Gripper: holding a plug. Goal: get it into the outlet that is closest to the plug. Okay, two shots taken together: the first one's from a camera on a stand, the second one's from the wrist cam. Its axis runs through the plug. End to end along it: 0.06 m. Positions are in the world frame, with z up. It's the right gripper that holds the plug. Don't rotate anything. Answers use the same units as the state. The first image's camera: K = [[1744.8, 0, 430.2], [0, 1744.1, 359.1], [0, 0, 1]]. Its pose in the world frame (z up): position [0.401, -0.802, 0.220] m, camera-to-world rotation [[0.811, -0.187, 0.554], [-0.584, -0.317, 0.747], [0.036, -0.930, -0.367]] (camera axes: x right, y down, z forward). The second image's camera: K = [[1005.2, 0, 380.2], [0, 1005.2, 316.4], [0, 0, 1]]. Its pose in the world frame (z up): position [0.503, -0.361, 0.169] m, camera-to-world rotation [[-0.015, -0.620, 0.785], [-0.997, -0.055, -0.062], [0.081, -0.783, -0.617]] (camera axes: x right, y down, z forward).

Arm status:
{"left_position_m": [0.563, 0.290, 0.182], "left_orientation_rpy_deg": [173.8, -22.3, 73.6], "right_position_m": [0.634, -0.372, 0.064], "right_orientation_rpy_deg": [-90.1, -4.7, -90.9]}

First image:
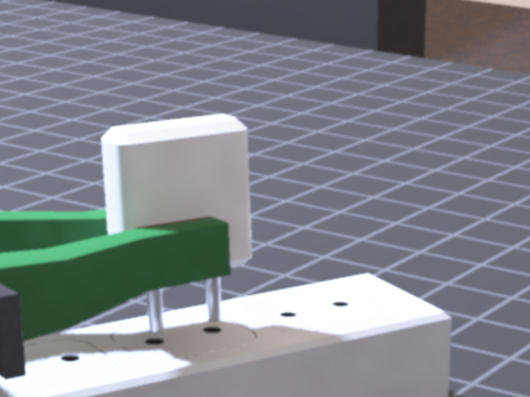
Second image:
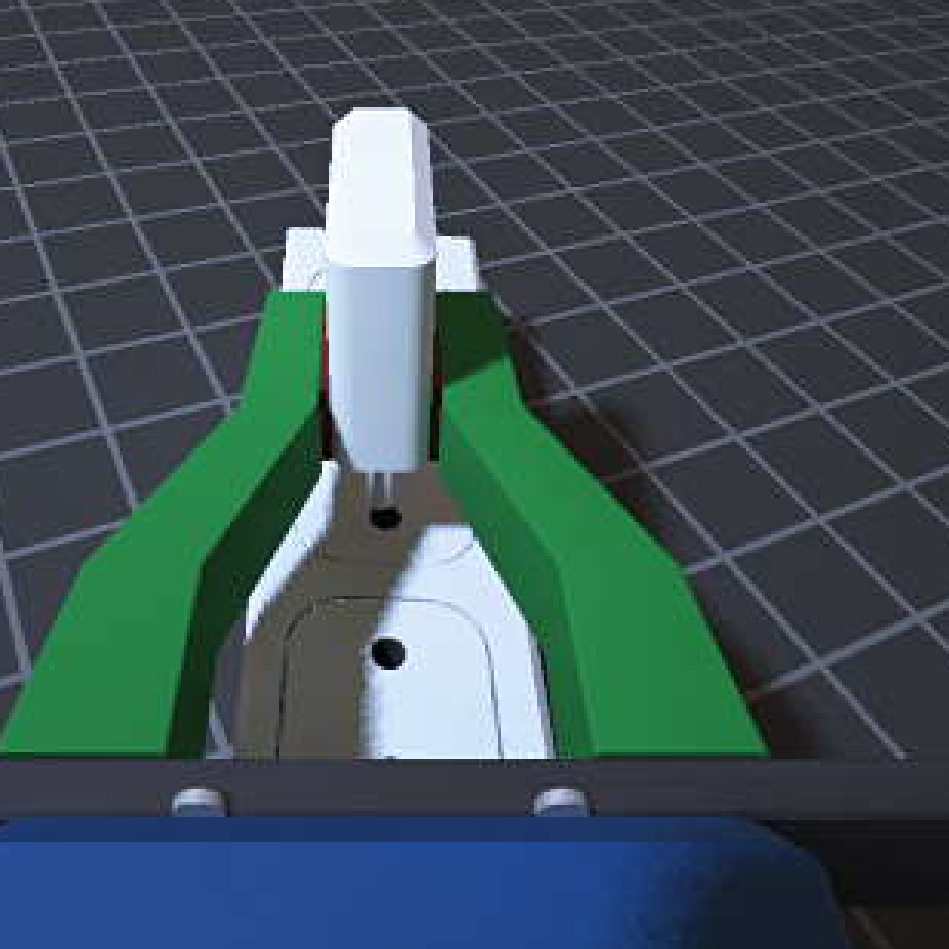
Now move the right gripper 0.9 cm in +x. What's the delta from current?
[0.009, 0.000, 0.000]
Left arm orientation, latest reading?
[173.8, -22.3, 73.6]
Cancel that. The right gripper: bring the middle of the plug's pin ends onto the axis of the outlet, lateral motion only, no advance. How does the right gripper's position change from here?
[-0.001, -0.001, 0.000]
